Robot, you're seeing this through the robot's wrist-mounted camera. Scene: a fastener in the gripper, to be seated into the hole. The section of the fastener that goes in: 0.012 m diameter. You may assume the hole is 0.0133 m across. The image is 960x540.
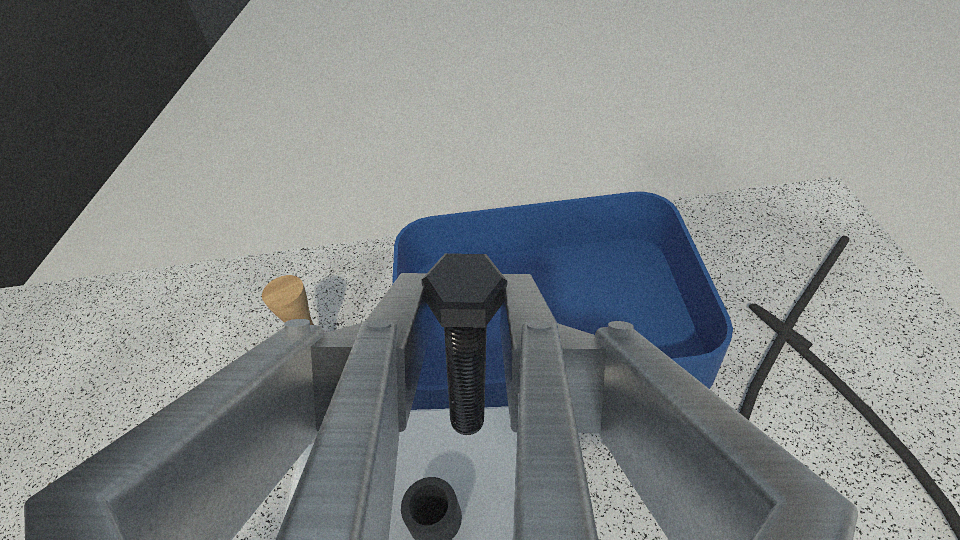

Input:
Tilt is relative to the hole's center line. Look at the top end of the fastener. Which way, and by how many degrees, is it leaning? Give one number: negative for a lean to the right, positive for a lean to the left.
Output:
-6°
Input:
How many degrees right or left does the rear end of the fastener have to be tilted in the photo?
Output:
6° left.
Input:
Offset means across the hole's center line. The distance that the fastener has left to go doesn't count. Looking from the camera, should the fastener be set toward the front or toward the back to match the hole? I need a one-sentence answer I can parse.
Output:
It should be set toward the front.
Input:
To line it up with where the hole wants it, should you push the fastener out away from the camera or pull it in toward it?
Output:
Pull in
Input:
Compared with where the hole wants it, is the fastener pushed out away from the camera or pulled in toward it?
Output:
Pushed out
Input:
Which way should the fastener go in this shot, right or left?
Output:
It should go left.
